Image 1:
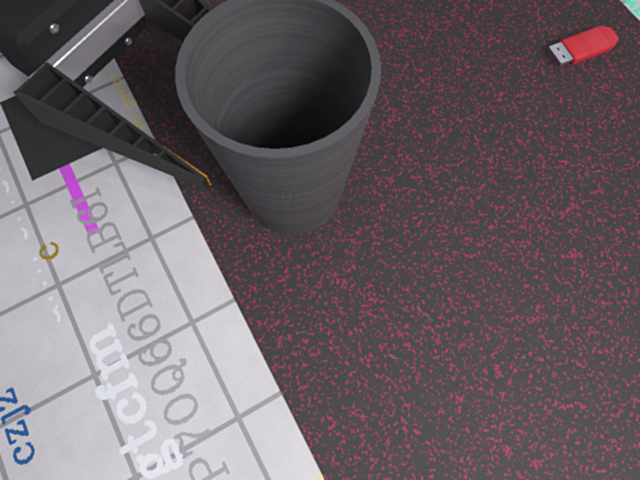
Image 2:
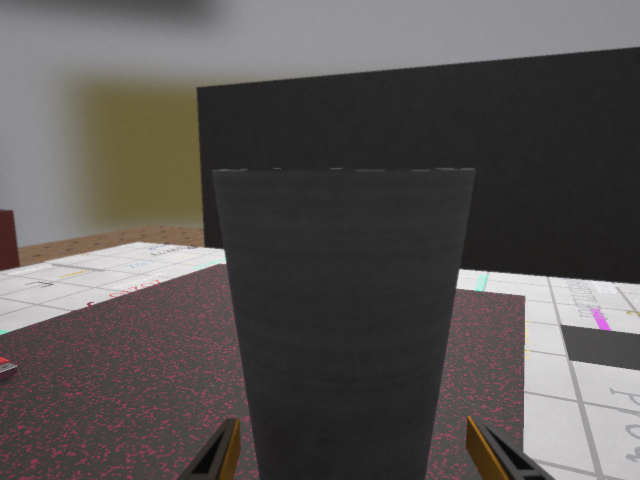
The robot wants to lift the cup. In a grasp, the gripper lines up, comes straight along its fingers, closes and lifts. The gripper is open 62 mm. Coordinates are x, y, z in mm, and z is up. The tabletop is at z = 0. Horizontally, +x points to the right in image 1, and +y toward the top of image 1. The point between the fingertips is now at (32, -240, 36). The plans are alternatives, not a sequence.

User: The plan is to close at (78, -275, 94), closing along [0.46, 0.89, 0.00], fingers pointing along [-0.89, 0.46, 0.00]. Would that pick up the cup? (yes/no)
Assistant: no

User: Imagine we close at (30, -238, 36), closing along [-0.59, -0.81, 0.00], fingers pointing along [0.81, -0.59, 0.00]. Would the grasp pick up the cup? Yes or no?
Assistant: No

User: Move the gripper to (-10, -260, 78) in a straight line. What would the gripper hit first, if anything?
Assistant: Nothing

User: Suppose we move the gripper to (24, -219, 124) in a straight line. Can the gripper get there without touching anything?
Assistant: Yes.
